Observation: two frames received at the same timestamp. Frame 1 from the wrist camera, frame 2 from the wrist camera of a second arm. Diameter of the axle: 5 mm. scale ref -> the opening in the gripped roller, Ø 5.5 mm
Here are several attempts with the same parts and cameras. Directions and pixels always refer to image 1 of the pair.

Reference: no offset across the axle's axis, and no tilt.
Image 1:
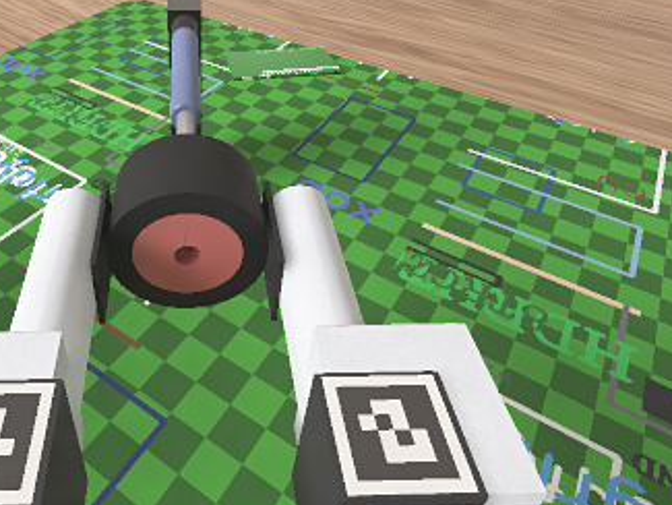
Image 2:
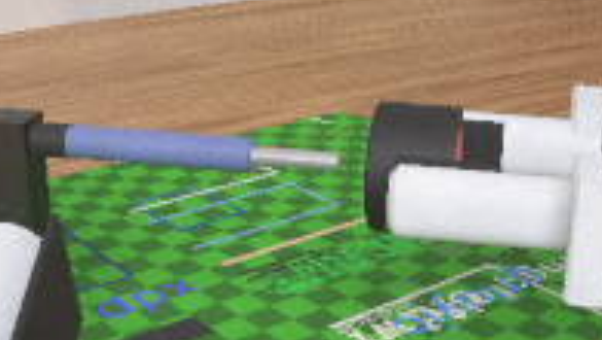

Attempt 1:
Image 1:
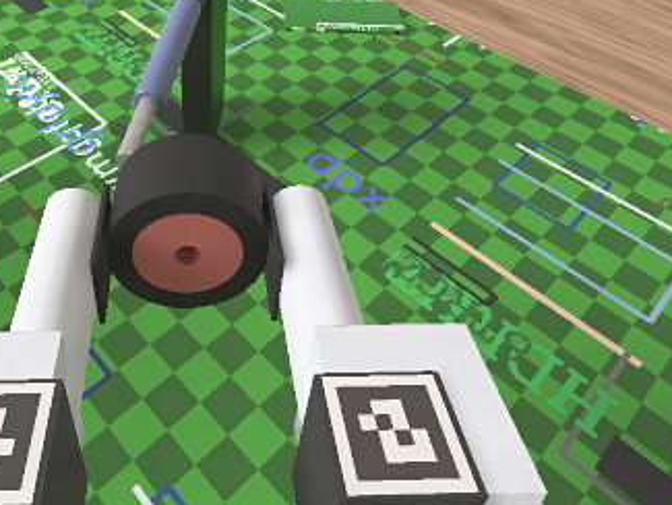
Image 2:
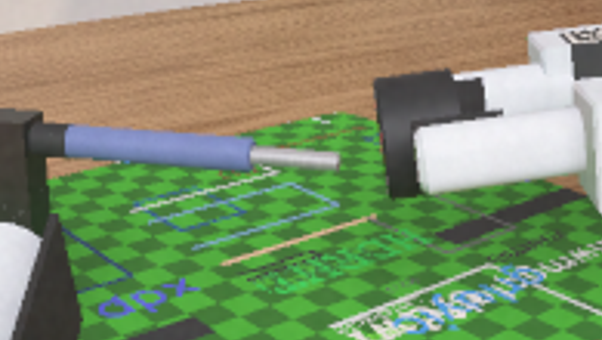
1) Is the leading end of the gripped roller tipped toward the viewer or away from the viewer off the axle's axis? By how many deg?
12° away
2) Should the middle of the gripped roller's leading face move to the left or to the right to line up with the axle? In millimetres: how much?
16.1 mm left
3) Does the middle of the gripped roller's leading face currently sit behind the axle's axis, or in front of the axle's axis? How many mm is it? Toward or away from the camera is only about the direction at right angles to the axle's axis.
6.2 mm in front
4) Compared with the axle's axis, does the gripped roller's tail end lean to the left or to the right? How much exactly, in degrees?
9° right
